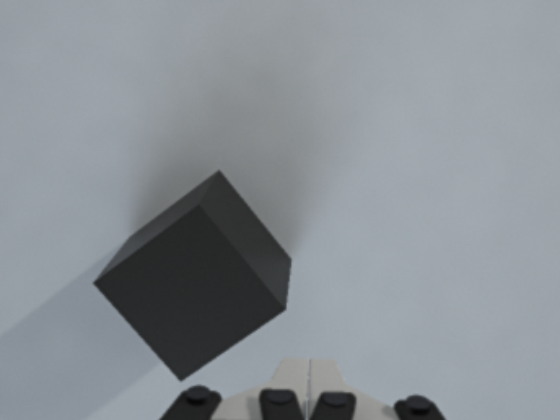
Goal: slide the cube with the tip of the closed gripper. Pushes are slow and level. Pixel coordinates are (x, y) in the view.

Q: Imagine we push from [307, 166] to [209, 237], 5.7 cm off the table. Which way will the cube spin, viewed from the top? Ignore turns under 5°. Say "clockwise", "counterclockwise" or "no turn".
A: counterclockwise

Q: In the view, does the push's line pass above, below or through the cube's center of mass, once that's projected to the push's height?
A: Above it

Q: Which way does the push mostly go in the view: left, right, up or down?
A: left
